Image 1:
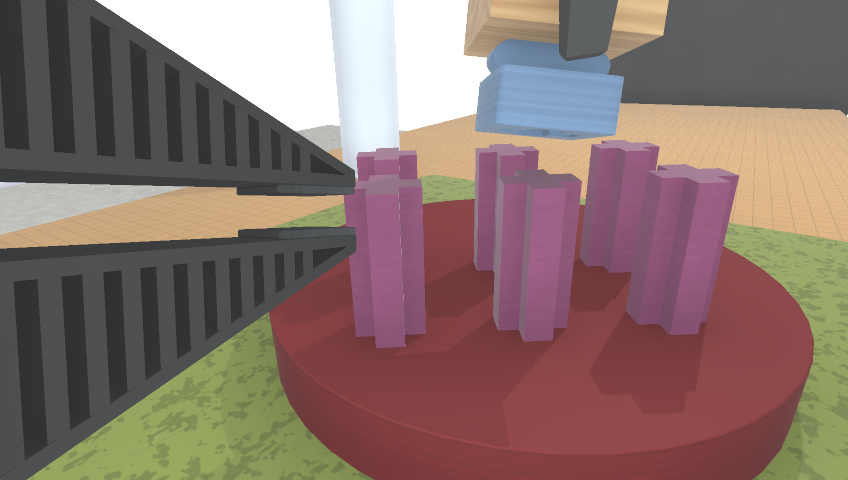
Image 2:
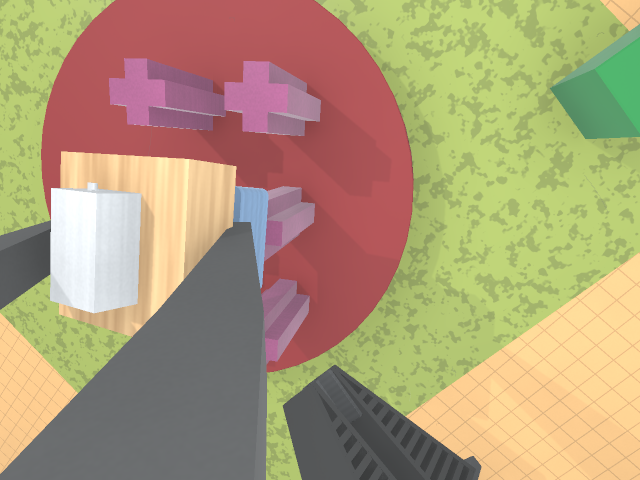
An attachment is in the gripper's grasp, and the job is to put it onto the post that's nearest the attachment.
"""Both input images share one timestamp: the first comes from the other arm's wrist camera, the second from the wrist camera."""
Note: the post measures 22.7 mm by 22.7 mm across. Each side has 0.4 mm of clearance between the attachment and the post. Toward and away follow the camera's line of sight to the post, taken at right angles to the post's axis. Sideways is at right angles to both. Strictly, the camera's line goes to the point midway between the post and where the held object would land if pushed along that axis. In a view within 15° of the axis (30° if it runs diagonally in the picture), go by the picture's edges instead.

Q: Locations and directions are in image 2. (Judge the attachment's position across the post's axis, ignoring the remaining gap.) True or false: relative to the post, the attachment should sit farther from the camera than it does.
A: False

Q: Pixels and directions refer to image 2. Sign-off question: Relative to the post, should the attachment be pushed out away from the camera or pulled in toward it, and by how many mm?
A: In toward the camera, 4.4 mm

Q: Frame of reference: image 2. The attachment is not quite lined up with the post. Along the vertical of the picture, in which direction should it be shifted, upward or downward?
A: Downward

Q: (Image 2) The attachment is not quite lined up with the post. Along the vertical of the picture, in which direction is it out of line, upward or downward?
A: Upward

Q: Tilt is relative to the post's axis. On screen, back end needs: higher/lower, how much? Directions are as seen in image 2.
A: Lower, 12°

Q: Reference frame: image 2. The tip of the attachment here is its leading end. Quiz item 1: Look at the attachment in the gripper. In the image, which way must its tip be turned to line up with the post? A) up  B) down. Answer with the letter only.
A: A

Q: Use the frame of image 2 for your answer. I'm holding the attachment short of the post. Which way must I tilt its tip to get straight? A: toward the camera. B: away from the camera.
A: B

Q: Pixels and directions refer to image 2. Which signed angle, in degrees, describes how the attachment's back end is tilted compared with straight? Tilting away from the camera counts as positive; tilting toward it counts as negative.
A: +7°

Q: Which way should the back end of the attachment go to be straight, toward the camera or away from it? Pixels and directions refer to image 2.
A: Toward the camera, by 7°.

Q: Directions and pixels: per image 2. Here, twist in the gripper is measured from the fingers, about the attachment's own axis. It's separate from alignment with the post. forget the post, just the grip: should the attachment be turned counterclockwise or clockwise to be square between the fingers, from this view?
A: counterclockwise
